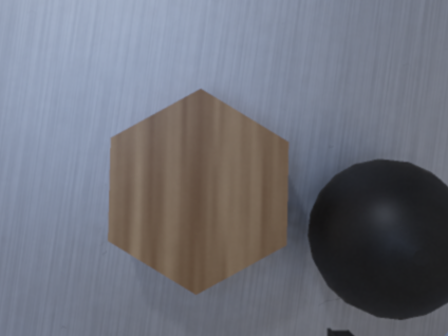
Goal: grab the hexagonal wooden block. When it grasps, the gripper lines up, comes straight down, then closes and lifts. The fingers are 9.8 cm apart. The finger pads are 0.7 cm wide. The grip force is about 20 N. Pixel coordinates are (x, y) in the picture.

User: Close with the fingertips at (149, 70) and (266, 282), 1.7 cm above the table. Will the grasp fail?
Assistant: No.
